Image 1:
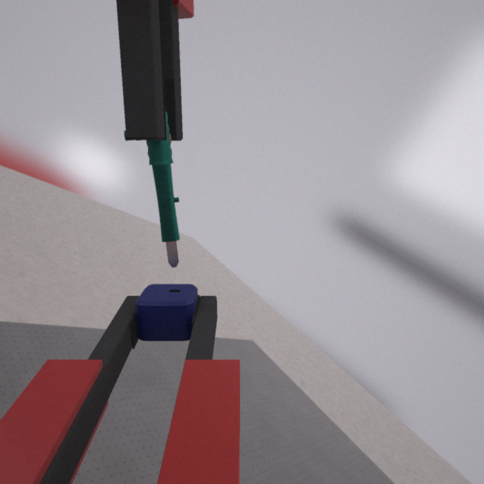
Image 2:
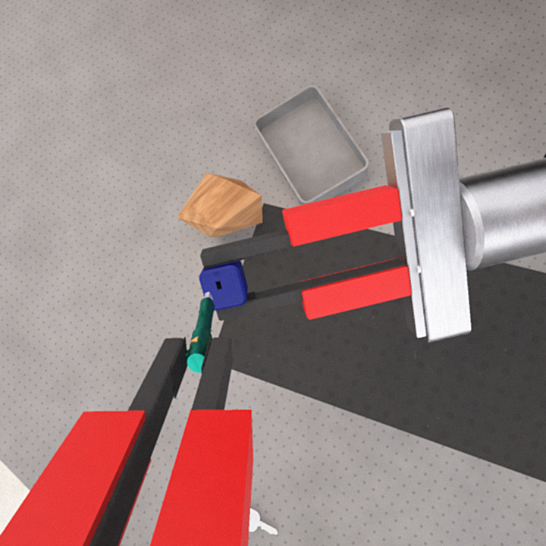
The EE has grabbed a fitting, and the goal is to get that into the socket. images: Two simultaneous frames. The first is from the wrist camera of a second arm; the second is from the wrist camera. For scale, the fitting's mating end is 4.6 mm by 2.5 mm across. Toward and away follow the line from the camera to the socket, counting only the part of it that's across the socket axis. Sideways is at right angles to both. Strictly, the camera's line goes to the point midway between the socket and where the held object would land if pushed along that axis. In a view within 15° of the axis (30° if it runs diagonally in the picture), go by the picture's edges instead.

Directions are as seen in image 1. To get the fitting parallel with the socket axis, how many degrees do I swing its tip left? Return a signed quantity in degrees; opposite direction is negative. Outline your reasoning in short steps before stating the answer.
Tip at [174, 266]
50 mm back along its center line: [160, 153]
If it were straight, that would be at [169, 152]
The difference has a component of 9.1 px left
At about 2.46 px/mm, that's 9.1 / 2.46 = 3.7 mm
Its tail end leans asin(3.7 / 50) = 4° that way, so its tip points right
Answer: +4
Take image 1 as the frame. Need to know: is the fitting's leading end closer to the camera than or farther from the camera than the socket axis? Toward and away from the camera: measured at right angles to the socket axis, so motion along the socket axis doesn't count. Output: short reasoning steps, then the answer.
Image 1: tip at [174, 266], socket at [174, 290]
Image 2: tip at [209, 293], socket at [218, 285]
Let g be the gap along the axis, d the offset away from image 1's camera, and s the offset to the right in image 1
s ≈ 0.3 mm
In image 1 it looks 10.7 mm out along the axis: 0.93 g + 0.36 d = 10.7
In image 2 it looks -3.1 mm across the axis (right is positive): -0.72 d - 0.69 s = -3.1
Solving: g = 9.9 mm, d = 4.0 mm
Answer: Farther
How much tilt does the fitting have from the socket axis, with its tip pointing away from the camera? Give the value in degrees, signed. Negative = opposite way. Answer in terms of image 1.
+3
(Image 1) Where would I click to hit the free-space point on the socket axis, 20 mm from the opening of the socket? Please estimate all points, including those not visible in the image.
[172, 247]
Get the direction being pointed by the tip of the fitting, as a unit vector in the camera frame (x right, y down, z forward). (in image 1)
[0.06, 0.95, 0.30]
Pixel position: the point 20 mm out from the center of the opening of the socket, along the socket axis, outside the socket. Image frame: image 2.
[213, 298]
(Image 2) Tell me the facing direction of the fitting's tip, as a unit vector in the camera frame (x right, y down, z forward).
[-0.07, -0.37, 0.93]
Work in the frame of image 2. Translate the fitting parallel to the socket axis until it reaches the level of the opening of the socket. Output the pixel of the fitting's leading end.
[212, 287]
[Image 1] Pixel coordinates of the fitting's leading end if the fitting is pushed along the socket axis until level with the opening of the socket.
[175, 287]
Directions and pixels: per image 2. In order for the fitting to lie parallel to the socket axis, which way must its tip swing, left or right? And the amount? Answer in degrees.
5 deg right
